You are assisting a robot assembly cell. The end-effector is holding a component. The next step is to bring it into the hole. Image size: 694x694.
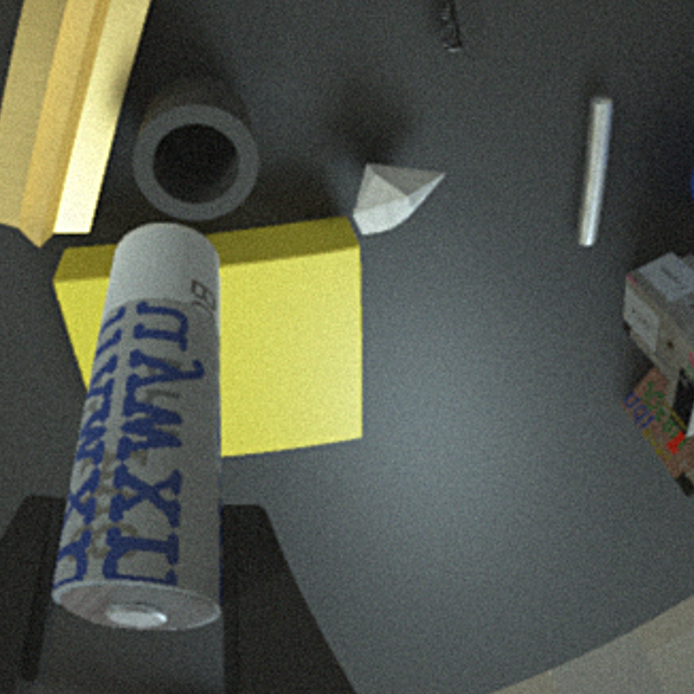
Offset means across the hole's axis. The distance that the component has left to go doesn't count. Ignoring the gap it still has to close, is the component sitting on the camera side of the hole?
No

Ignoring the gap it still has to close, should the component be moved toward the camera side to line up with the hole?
Yes

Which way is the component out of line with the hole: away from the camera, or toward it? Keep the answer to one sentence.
It is out of line away from the camera.

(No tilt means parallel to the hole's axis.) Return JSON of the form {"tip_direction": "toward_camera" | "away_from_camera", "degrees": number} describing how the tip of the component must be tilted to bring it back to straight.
{"tip_direction": "away_from_camera", "degrees": 8}

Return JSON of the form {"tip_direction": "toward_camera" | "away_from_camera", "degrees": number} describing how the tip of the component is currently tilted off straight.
{"tip_direction": "toward_camera", "degrees": 8}

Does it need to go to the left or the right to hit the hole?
right
